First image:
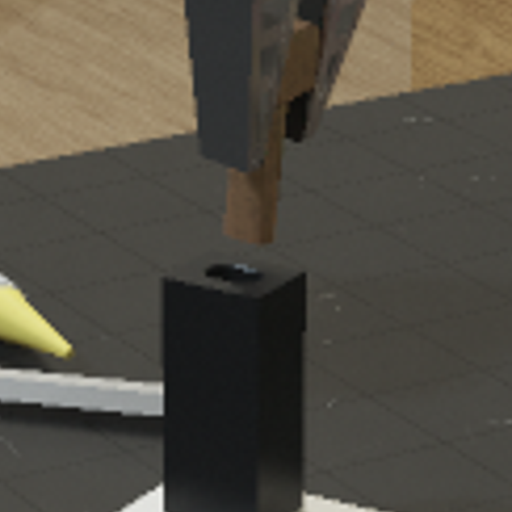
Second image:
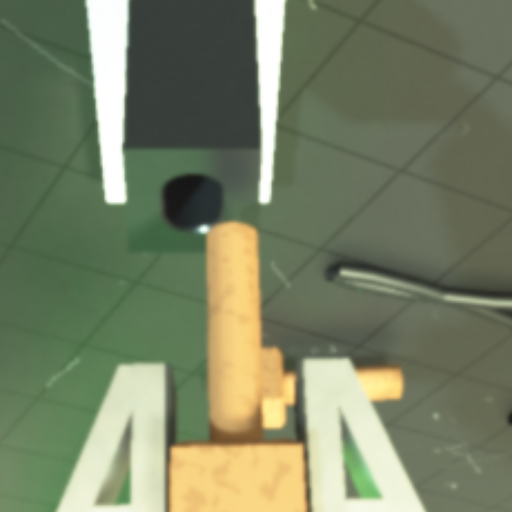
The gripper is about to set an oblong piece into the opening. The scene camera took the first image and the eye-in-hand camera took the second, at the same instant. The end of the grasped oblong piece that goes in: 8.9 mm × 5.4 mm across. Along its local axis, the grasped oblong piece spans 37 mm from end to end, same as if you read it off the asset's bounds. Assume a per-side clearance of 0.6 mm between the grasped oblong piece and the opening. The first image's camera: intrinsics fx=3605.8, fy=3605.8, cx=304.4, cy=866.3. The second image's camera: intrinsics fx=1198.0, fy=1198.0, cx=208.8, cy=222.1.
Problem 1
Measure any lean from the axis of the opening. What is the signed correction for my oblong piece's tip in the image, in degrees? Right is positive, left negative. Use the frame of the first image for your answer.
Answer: 5°

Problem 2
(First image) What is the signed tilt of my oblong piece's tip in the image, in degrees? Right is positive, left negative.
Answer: -5°

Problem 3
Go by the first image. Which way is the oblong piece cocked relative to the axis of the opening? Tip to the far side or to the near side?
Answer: far side

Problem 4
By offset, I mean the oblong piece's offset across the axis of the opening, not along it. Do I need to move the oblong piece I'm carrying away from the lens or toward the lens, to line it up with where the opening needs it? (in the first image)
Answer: I need to move it toward the lens.

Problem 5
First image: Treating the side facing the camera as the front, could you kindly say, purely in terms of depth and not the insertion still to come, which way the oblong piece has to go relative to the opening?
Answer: Toward the front
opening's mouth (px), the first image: [234, 273]
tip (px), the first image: [249, 235]
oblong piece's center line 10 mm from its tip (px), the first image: [254, 179]
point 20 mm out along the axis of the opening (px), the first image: [233, 157]
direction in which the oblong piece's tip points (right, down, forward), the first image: [-0.09, 0.84, 0.53]
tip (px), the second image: [232, 243]
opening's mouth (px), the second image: [192, 203]
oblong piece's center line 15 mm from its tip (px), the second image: [235, 368]
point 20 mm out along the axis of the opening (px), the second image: [192, 356]
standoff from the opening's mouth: 5 mm
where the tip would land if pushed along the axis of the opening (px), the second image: [231, 205]
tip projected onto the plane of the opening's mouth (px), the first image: [249, 266]
